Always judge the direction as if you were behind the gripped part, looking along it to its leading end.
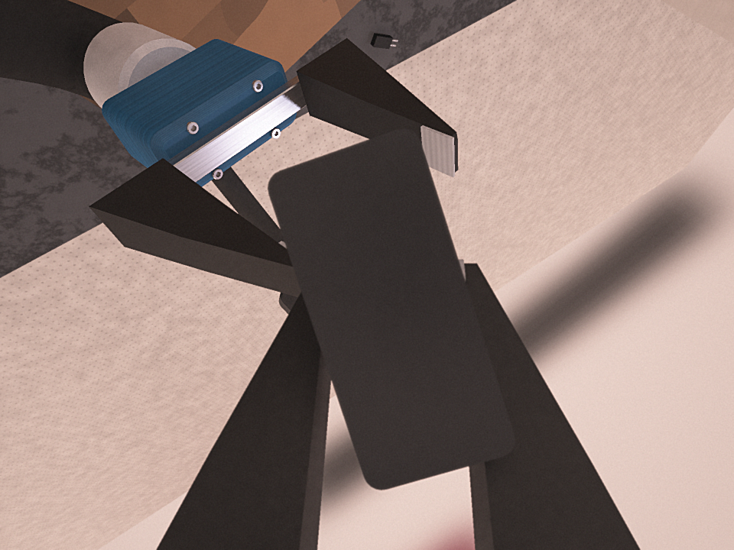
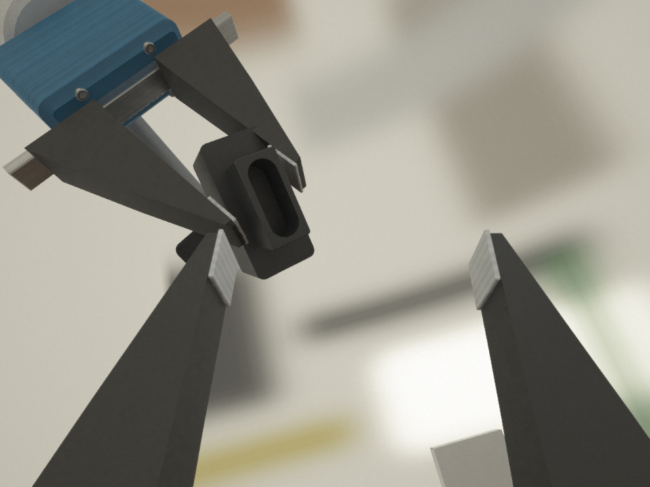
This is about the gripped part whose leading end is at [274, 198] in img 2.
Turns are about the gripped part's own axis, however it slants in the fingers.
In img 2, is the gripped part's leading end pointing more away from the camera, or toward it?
Toward
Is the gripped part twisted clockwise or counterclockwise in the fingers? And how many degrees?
Counterclockwise, 18°
